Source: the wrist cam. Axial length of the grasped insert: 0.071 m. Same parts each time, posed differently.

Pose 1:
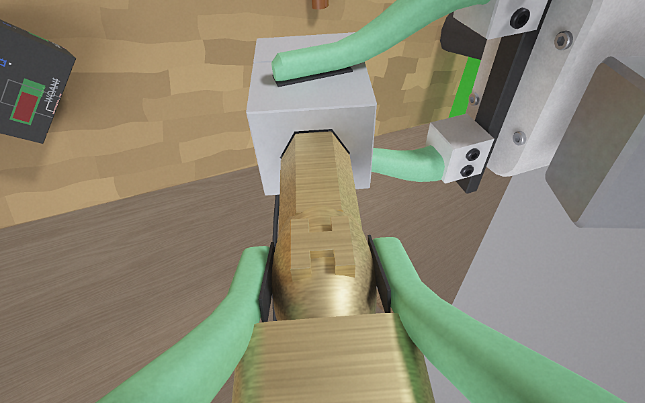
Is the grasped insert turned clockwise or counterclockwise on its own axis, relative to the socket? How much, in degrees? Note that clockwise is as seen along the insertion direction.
0°
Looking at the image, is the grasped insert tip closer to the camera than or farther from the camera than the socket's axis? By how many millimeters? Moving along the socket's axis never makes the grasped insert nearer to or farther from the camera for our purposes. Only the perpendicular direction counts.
0.0 mm
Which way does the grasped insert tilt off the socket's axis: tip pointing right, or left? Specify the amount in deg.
0°
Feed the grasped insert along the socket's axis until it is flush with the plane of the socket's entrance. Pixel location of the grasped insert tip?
[315, 155]

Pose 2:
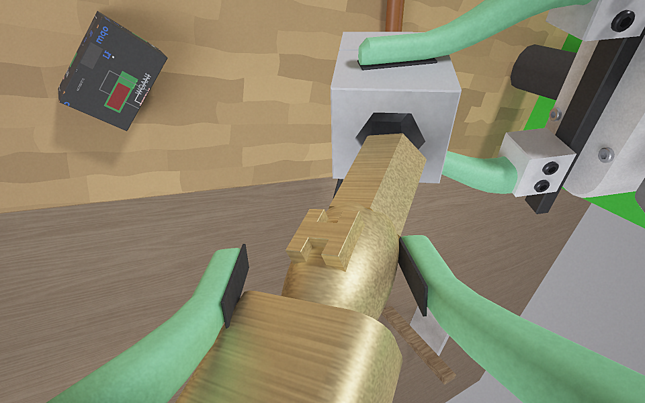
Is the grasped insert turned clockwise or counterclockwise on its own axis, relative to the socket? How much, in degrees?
Counterclockwise, 17°
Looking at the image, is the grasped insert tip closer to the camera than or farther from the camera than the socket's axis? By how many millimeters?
Farther, 2.7 mm
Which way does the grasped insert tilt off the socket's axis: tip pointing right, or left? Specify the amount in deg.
Right, 16°
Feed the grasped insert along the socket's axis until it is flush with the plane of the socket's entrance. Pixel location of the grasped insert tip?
[391, 148]

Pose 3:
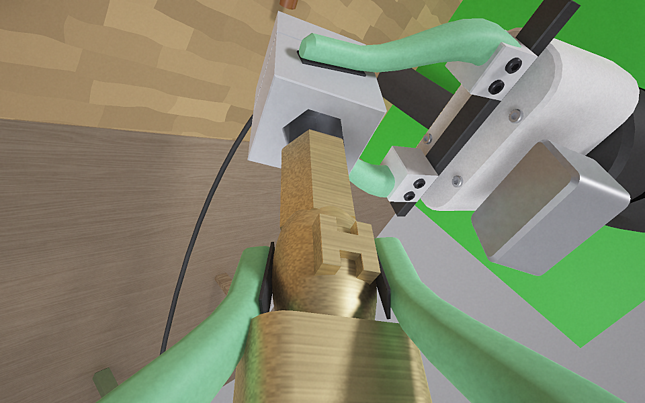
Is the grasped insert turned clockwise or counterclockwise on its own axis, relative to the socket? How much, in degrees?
0°
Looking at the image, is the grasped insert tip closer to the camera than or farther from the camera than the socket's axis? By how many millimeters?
0.0 mm
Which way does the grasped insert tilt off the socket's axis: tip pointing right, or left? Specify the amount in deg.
0°
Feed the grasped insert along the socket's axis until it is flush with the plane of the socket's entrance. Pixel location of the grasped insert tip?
[313, 137]

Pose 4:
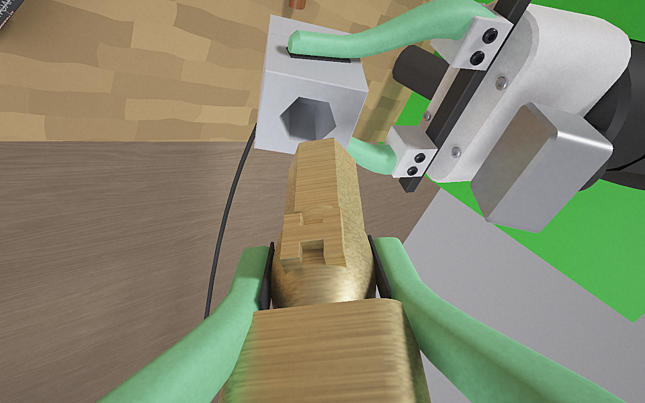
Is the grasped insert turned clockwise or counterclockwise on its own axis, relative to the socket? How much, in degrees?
Counterclockwise, 24°
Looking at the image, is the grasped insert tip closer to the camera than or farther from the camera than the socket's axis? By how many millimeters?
Closer, 2.2 mm
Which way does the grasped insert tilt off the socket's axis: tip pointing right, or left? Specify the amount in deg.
Right, 3°
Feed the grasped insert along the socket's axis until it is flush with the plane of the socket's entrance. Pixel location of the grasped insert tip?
[317, 115]

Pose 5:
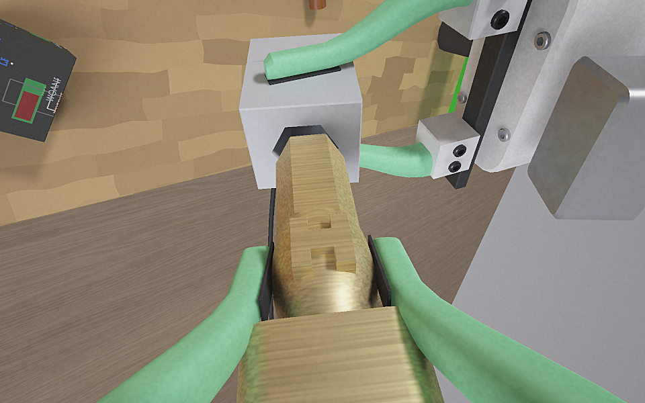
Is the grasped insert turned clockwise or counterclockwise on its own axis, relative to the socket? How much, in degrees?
0°
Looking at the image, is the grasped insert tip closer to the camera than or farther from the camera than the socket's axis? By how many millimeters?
Closer, 1.3 mm
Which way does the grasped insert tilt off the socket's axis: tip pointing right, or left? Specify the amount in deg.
Left, 2°
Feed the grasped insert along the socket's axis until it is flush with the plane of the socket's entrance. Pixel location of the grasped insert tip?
[309, 146]

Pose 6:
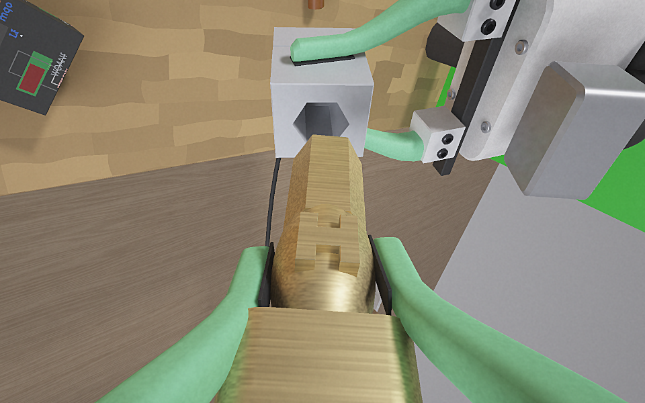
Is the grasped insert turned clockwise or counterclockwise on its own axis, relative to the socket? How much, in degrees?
Clockwise, 2°
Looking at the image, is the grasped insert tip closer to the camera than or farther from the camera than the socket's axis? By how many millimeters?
Closer, 6.1 mm
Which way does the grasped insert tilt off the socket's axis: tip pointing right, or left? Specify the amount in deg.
Right, 5°
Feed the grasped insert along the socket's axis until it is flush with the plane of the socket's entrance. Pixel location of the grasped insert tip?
[322, 108]

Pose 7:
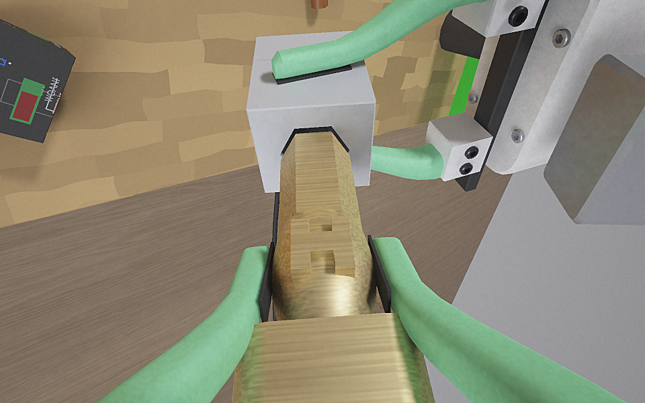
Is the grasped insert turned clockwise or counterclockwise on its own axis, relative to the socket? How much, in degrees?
0°
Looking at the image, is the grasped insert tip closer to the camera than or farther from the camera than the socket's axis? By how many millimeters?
Farther, 0.1 mm
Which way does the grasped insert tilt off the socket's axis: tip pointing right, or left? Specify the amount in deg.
0°
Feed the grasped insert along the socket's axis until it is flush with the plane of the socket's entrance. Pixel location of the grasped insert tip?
[314, 153]

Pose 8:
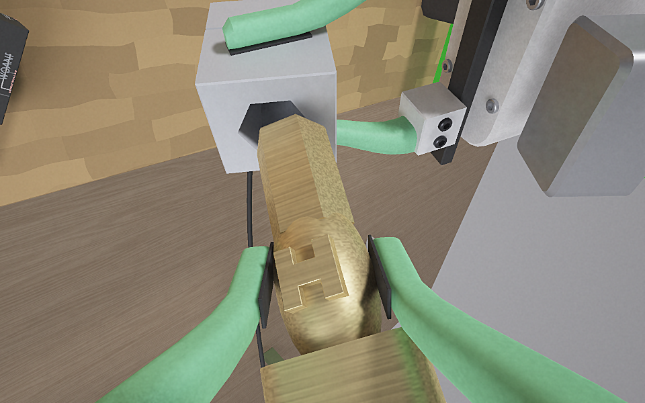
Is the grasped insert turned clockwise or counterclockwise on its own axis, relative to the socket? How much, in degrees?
Counterclockwise, 17°
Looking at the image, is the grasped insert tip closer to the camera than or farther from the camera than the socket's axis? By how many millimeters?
Farther, 0.2 mm
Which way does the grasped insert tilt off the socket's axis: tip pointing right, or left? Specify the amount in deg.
Left, 8°
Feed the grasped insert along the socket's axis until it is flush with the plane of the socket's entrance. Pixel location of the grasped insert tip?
[289, 129]
